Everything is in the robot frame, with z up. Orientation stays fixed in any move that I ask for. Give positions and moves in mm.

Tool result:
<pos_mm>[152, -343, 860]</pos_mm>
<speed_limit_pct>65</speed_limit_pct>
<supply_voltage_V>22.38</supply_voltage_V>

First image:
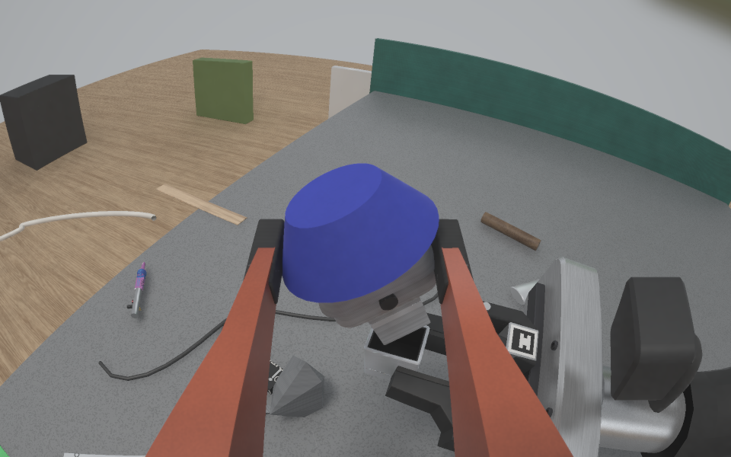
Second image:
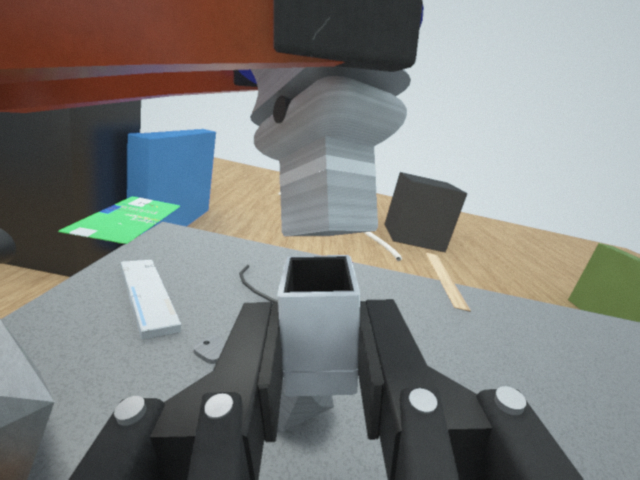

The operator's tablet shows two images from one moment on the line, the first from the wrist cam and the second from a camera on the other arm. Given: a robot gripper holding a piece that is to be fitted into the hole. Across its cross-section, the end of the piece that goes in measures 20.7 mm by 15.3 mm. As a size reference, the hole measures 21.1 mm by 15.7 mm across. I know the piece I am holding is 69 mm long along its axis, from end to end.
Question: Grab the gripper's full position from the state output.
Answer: [152, -343, 860]
